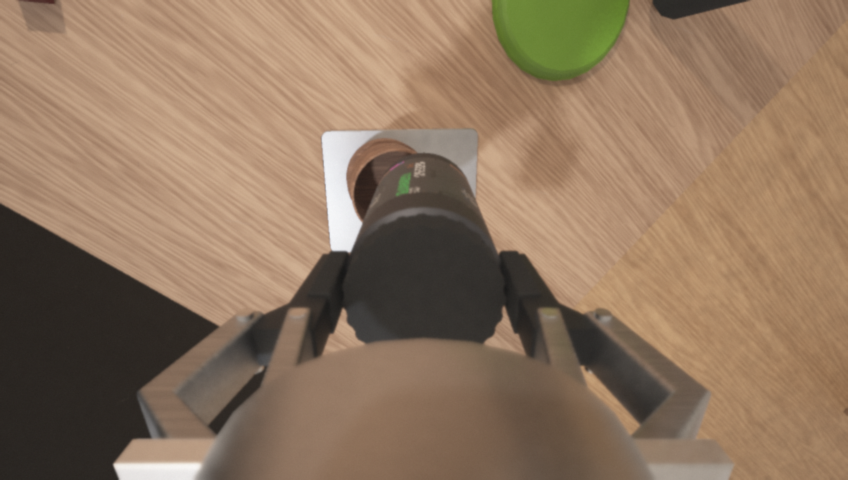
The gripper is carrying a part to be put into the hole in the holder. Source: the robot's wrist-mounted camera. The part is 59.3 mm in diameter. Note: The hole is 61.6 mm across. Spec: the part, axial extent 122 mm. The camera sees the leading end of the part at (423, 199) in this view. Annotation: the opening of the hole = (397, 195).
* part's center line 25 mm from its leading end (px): (423, 212)
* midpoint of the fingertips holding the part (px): (423, 268)
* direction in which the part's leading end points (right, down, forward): [0.00, -0.38, 0.92]
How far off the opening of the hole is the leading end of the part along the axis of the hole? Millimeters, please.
Unclear from nearly end-on: roughly 27 to 57 mm. A look from the side would settle it.
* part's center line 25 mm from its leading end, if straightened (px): (432, 209)
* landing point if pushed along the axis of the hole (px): (413, 188)
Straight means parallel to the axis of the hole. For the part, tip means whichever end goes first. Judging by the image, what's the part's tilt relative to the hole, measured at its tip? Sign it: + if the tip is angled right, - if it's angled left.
12°
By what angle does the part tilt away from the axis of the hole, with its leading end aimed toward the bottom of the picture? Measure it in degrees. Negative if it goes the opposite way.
-4
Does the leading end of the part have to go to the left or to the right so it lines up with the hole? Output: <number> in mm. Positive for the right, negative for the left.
-11.4
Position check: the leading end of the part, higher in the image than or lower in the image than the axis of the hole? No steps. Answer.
higher
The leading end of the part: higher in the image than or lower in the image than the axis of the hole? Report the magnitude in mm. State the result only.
higher, 4.5 mm
